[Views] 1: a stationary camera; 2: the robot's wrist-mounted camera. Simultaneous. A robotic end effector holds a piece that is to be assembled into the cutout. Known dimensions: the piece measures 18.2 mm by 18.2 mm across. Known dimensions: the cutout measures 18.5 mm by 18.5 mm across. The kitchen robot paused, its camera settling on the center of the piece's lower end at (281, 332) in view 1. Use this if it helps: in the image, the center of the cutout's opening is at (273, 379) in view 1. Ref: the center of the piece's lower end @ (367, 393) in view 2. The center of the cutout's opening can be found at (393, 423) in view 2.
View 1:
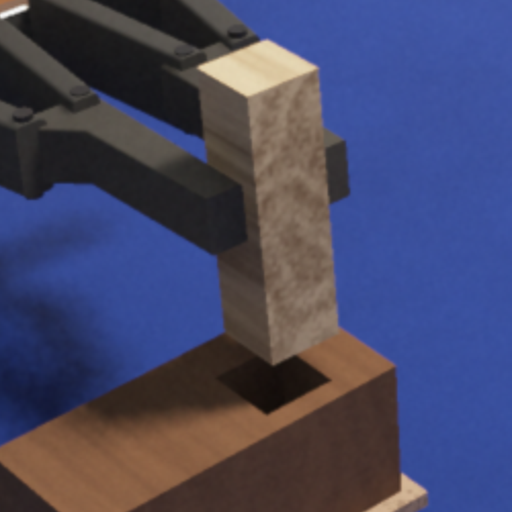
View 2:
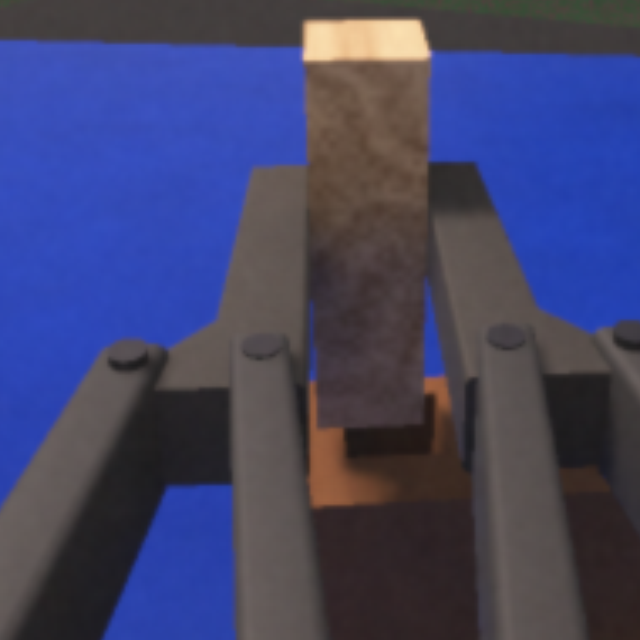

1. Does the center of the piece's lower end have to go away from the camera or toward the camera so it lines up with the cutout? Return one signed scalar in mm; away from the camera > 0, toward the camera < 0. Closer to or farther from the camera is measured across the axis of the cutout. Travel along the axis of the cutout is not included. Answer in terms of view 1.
-5
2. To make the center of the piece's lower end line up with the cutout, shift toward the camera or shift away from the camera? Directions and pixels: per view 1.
toward
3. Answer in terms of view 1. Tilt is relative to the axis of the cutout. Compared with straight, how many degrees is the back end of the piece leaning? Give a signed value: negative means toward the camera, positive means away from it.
+4°
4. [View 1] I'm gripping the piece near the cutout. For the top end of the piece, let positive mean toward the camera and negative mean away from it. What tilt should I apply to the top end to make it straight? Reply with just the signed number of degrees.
4
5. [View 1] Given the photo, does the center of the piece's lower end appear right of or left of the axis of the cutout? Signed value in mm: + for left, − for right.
-2
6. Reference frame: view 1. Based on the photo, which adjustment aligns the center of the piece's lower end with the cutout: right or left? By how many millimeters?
left, 2 mm
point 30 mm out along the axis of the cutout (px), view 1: (265, 268)
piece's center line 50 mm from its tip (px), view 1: (263, 135)
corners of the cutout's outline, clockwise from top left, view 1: (214, 377), (280, 343), (332, 380), (266, 415)
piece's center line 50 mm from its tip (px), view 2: (365, 138)
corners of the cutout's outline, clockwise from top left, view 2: (340, 396), (435, 392), (449, 452), (345, 457)
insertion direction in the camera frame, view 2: [-0.03, 0.93, 0.37]
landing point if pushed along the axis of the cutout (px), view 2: (367, 433)
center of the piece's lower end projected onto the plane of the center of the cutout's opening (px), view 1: (283, 364)
